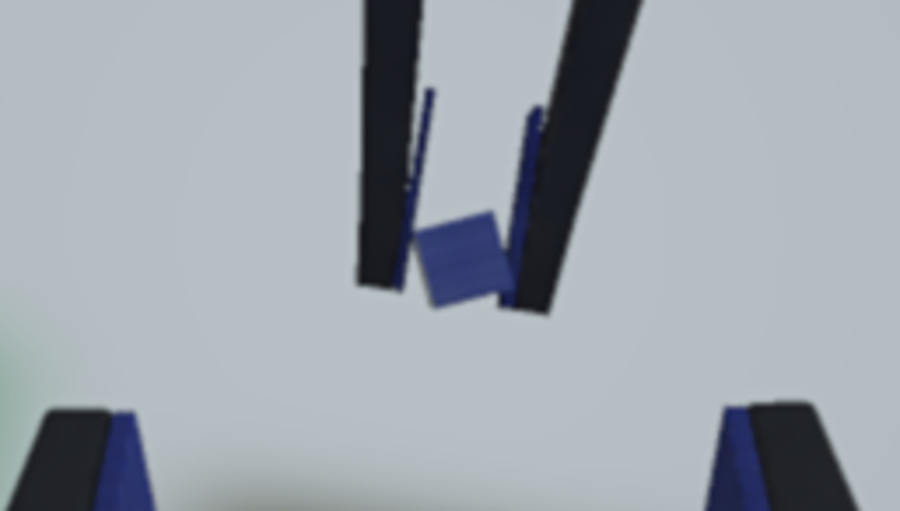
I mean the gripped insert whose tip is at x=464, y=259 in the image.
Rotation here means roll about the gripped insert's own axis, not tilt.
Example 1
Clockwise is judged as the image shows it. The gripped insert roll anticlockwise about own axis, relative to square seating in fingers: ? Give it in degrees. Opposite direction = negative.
24

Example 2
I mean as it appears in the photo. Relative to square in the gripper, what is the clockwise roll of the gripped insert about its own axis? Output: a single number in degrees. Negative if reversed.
-24
